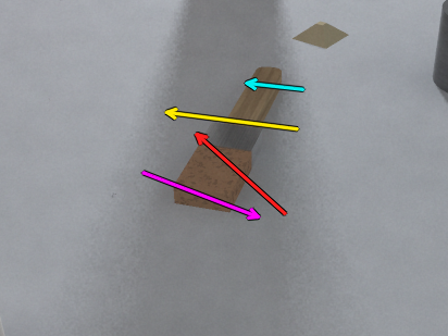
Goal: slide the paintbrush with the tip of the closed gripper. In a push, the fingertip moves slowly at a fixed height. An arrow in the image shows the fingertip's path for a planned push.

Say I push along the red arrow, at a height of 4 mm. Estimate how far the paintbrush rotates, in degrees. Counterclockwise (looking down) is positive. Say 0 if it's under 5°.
-34
